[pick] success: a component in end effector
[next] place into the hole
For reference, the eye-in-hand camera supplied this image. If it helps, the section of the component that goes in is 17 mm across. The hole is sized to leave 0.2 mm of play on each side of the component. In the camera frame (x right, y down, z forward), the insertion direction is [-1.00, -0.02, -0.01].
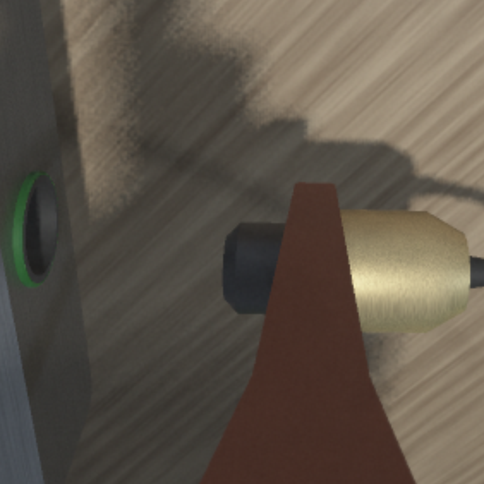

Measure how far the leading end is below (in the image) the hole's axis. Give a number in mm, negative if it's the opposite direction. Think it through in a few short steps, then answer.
Leading end at (226, 267), hole at (41, 228)
Gap along the axis ≈ 33.9 mm
Pushed straight in, it lands at (44, 263)
Its miss has a component of 35.1 px toward the bottom of the picture
Scale that way ≈ 5.43 px/mm
Offset = 35.1 / 5.43 = 6.5 mm
Answer: +6.5
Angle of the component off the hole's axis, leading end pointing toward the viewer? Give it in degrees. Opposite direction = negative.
0
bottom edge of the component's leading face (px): (225, 299)
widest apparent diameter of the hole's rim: 94 px
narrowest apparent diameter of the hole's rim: 30 px
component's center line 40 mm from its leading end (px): (439, 271)
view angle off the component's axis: 84°
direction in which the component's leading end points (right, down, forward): [-1.00, -0.02, -0.01]
